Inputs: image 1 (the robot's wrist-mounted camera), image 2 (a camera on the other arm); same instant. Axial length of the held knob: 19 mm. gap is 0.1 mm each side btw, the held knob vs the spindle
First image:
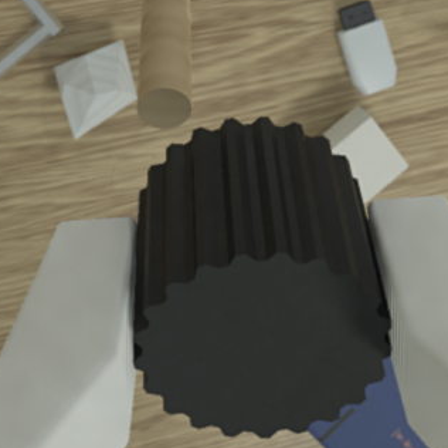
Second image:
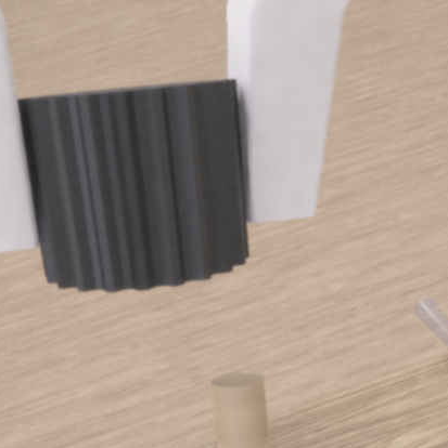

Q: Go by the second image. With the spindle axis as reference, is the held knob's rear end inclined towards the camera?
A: Yes
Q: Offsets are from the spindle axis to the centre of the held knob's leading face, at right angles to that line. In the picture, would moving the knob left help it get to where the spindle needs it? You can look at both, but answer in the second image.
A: No
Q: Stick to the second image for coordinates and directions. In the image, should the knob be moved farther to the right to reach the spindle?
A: Yes
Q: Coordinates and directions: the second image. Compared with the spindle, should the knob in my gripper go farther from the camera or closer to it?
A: It should go farther from the camera.
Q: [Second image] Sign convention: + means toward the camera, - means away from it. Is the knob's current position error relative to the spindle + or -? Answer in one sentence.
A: The error is +.
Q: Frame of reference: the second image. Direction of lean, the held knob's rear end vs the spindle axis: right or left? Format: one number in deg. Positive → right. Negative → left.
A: 0
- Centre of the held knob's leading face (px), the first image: (249, 207)
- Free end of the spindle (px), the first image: (164, 108)
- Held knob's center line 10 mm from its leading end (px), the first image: (256, 278)
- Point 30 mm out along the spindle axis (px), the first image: (160, 337)
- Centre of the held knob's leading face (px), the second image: (147, 264)
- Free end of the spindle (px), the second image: (237, 379)
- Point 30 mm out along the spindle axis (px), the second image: (212, 113)
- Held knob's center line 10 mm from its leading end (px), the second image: (136, 173)
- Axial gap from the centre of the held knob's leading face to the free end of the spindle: 15 mm
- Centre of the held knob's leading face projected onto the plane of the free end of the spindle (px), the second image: (162, 389)
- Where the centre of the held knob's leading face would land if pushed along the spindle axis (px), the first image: (242, 109)
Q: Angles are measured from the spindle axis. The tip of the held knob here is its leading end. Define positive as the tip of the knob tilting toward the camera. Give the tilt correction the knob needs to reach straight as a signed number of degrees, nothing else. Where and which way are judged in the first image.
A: 7
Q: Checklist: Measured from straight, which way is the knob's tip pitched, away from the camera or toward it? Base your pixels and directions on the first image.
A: The tip is pitched 7° away from the camera.
